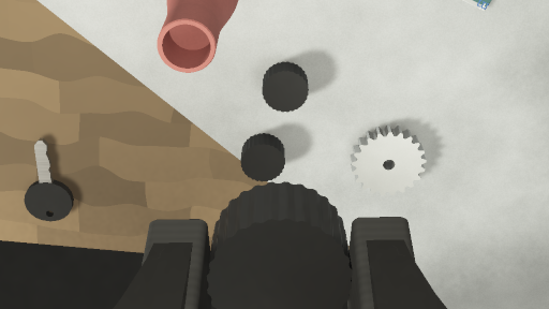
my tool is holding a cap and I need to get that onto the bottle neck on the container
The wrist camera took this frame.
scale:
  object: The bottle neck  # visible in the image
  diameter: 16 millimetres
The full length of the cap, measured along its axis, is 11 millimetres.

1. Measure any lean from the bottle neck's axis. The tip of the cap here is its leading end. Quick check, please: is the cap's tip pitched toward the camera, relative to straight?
No

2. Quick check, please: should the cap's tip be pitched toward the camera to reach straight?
Yes
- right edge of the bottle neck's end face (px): [215, 51]
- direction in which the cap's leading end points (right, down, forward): [-0.06, -0.32, 0.95]

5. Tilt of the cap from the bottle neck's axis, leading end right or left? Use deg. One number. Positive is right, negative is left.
+0.6

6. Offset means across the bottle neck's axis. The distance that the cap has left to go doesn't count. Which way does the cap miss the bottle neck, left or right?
right

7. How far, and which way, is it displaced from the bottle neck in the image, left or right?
25.3 mm right
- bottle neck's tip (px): [186, 46]
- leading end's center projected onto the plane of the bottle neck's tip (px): [278, 61]
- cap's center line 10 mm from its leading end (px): [280, 277]
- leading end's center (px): [279, 240]
